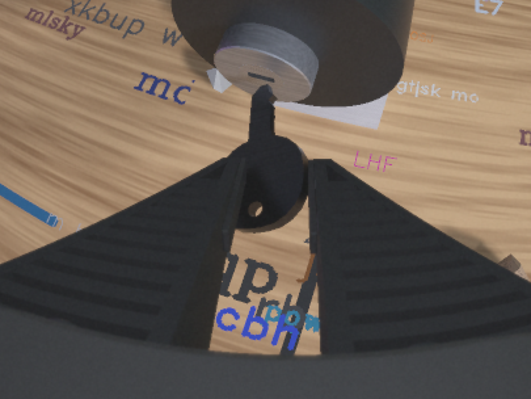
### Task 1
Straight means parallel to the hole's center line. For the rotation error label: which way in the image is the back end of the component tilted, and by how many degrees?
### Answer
Right, 13°

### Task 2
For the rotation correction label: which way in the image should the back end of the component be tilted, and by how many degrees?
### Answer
Left, 13°

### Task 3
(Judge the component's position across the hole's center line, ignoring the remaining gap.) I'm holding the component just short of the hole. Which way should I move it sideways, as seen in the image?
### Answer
Left.

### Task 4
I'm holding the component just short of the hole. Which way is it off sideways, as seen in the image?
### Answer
Right.

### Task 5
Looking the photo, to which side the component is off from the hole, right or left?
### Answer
Right

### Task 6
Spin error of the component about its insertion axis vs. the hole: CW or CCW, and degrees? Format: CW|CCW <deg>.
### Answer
CCW 28

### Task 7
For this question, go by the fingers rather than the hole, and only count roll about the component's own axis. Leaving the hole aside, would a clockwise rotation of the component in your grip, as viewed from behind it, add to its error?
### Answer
No

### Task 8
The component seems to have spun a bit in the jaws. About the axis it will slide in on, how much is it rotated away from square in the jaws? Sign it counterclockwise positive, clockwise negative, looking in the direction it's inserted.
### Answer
28°

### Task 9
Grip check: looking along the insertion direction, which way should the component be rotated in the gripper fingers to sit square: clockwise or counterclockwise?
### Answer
Clockwise

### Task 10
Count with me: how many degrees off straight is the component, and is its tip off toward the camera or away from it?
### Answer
14 degrees, away from the camera.

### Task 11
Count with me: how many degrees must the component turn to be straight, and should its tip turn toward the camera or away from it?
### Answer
14 degrees, toward the camera.
